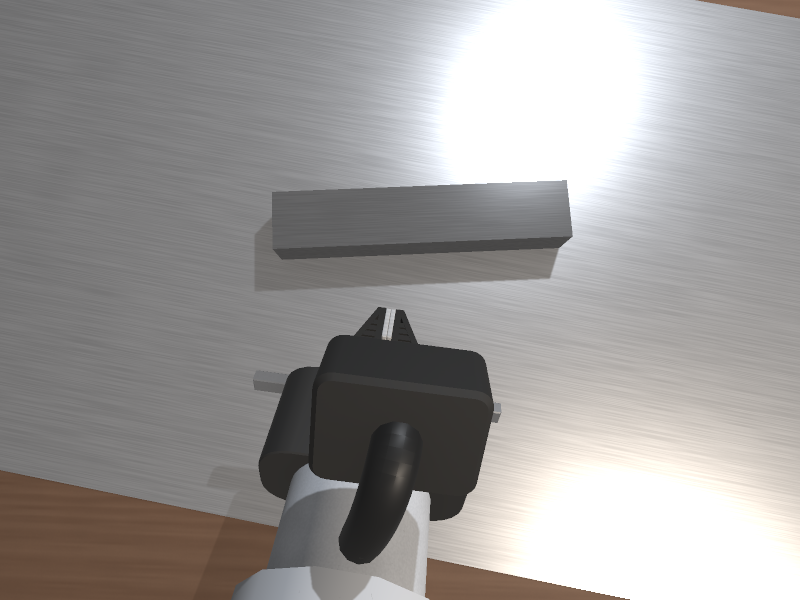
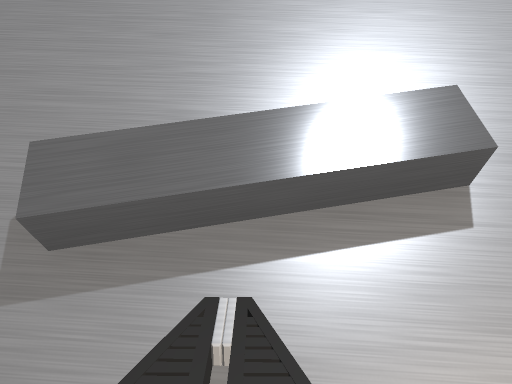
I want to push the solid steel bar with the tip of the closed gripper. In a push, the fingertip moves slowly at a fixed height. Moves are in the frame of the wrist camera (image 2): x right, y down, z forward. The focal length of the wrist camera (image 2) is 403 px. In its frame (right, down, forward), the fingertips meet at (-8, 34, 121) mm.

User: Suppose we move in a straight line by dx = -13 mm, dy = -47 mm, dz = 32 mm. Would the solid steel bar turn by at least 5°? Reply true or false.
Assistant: true

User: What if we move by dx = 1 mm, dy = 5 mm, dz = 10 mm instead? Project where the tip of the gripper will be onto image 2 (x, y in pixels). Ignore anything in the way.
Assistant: (235, 312)

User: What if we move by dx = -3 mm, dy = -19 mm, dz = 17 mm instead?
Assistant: (222, 236)

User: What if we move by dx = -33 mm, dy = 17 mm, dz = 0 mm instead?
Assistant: (119, 364)
